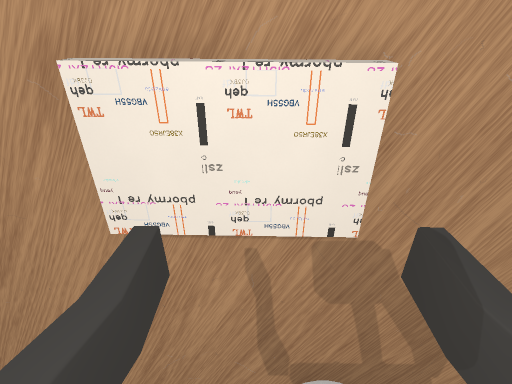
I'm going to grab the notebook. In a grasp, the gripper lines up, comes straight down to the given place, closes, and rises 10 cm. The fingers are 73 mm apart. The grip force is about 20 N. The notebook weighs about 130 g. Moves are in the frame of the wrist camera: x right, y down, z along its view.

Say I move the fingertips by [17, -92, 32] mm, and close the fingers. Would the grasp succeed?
No.

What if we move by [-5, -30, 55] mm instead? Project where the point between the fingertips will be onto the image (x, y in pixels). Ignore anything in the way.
[263, 169]

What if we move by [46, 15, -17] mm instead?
[482, 330]

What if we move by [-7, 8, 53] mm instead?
[260, 245]

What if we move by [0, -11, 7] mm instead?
[283, 215]
